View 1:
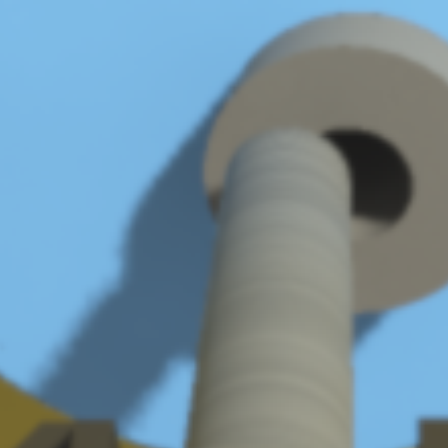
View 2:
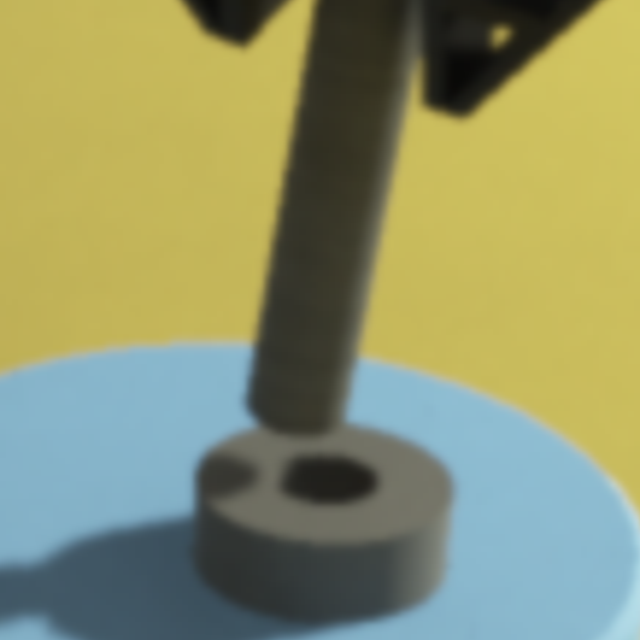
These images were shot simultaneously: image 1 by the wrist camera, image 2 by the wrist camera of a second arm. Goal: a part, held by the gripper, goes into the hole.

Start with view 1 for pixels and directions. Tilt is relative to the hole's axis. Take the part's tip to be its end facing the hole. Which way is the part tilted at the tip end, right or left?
Left
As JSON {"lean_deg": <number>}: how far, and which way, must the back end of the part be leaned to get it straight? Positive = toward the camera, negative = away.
{"lean_deg": -2}
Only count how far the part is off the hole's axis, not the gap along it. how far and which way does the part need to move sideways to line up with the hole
4 mm right
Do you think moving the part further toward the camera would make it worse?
Yes
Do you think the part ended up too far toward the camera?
Yes
